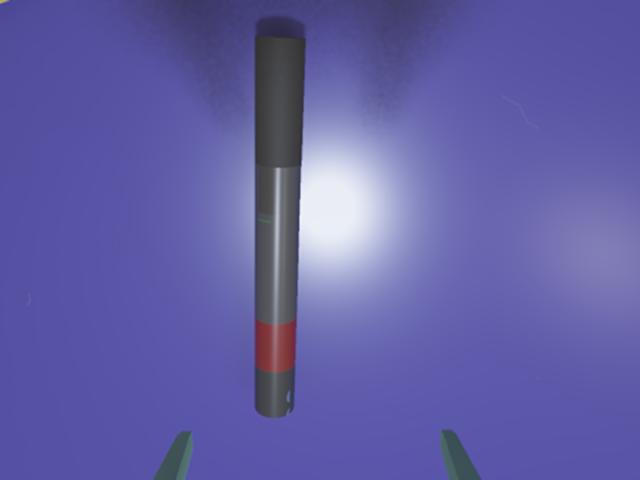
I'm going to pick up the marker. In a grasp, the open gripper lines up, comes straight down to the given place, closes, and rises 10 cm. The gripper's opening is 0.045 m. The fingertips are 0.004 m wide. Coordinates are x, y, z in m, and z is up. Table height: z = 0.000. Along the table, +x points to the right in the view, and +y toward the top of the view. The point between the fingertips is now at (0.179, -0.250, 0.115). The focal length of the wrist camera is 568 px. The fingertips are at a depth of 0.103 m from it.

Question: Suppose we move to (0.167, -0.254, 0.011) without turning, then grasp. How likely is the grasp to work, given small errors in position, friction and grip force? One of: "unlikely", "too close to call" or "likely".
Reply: too close to call

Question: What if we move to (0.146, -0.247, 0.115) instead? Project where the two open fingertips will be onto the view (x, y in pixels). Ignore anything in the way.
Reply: (9, 427) and (261, 425)

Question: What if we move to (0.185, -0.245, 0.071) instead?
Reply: (252, 303) and (432, 302)

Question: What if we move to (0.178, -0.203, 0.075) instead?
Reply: (209, 137) and (417, 136)
